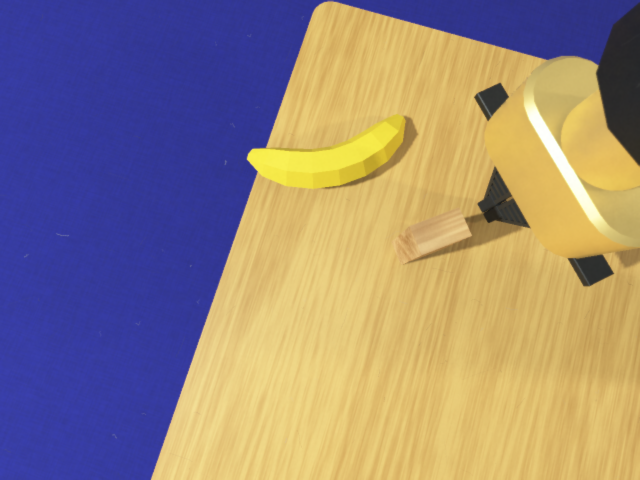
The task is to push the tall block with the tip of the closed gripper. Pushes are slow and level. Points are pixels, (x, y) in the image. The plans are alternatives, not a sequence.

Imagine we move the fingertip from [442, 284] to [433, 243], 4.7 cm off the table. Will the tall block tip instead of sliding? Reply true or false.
true

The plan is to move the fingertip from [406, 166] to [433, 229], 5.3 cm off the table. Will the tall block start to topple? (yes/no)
yes
